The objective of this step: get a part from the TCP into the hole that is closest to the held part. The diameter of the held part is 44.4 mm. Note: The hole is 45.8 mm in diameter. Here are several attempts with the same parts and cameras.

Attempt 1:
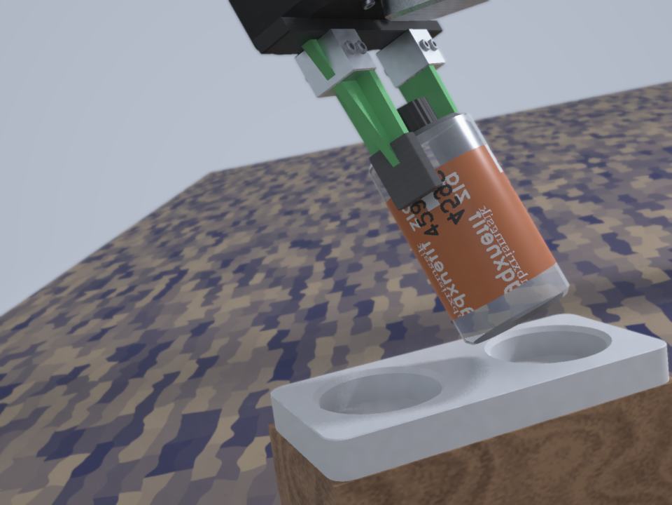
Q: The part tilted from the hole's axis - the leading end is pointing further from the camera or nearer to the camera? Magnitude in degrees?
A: nearer, 10 degrees
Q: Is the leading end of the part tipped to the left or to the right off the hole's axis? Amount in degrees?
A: right, 24 degrees
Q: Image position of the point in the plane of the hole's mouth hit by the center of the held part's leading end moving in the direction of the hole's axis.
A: [523, 362]
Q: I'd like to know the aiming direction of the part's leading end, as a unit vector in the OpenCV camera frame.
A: [0.49, 0.87, -0.08]

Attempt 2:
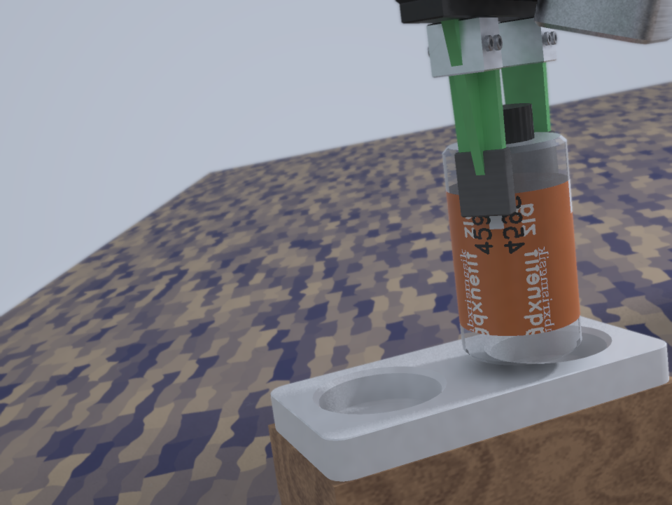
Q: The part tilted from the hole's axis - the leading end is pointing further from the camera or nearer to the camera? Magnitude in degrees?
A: further, 2 degrees
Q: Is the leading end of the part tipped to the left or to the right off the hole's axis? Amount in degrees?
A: left, 1 degree
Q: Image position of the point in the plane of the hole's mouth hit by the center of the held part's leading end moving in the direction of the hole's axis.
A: [523, 361]
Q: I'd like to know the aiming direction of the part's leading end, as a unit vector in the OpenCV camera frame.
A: [0.13, 0.97, 0.20]

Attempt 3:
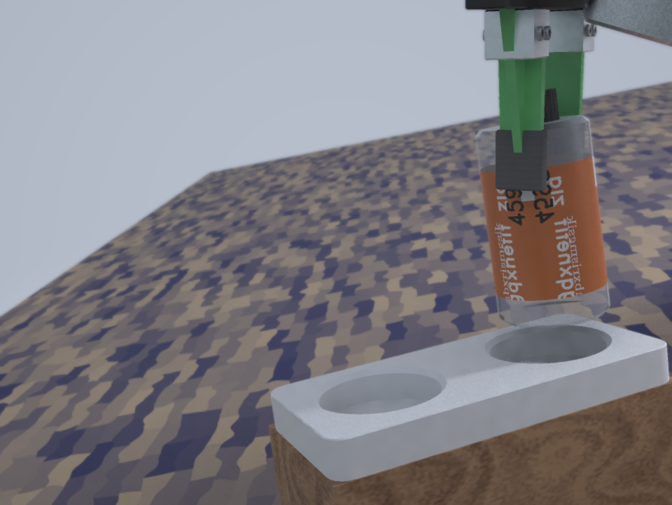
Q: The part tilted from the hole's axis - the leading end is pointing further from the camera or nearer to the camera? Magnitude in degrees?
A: nearer, 1 degree
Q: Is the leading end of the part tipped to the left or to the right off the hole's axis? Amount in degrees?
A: right, 1 degree
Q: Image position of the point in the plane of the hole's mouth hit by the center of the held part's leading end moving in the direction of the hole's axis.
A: [556, 335]
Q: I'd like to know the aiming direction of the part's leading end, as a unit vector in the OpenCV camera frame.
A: [0.15, 0.98, 0.16]
